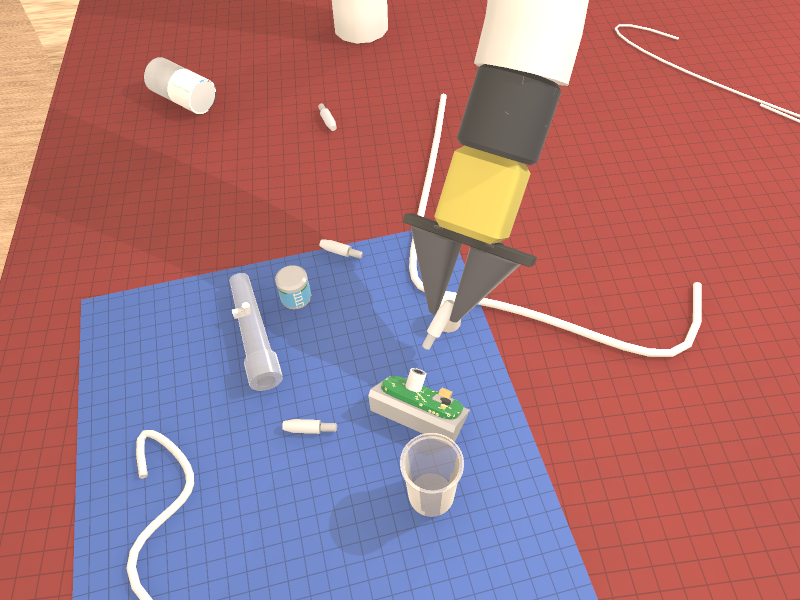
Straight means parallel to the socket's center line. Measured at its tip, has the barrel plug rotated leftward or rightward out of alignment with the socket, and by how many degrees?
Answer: Leftward, 10°
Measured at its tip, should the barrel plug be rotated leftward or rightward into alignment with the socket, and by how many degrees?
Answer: Rightward, 10°
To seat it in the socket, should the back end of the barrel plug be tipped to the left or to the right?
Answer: left
